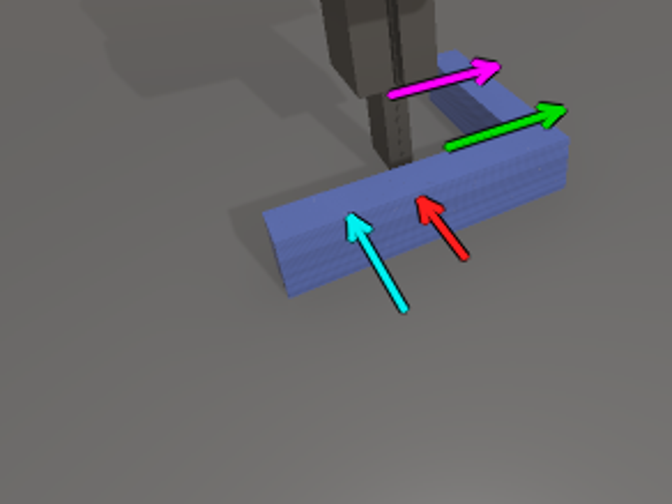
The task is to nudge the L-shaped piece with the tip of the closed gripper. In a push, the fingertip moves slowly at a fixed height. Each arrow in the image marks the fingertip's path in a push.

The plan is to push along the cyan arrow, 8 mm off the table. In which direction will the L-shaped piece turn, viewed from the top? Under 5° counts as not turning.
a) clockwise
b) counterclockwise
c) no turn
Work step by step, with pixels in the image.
The push goes from (403, 309) to (351, 218).
In the image, it goes mostly up.
The center of mass is at (454, 156). Projected to the push's height, it's at (454, 166).
The push's line passes left of the center of mass.
Pushing up, left of the center of mass, turns it clockwise.
Answer: a
